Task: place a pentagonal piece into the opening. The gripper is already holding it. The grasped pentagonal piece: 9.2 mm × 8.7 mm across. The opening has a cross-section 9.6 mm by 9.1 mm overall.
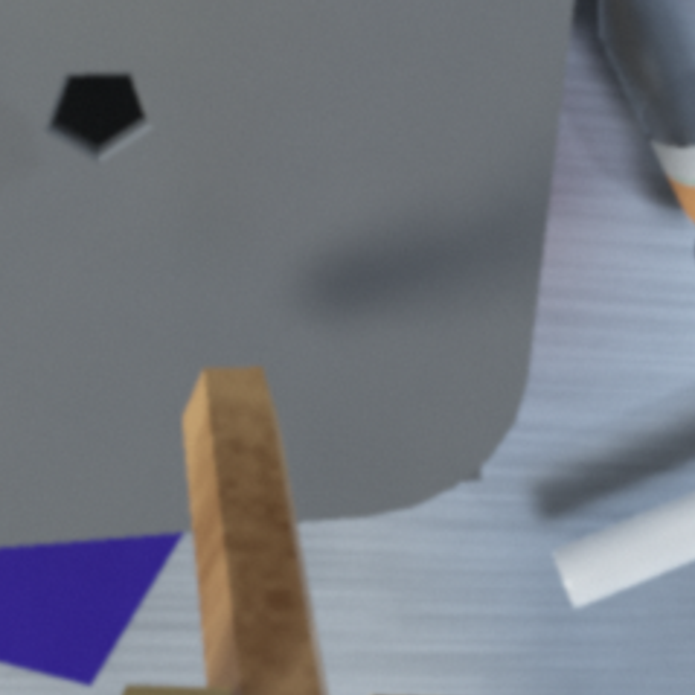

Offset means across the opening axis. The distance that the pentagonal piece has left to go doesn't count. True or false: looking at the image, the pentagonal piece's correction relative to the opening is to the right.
False

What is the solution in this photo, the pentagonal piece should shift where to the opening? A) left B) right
A

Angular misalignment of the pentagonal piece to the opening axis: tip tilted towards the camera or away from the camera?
Away

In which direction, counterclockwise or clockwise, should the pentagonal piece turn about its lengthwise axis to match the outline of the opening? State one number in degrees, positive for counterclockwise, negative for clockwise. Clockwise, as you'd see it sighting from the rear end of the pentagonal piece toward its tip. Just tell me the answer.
2

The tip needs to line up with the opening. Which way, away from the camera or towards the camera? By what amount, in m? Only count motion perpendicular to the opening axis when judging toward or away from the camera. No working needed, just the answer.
0.0254 m towards
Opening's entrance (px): (99, 113)
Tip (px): (230, 402)
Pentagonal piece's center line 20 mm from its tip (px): (253, 562)
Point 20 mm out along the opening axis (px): (103, 232)
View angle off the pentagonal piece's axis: 38 deg

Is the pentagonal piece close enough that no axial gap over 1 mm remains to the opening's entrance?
No
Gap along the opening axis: 0.0134 m
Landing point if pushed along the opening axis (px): (217, 313)
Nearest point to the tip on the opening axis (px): (101, 189)
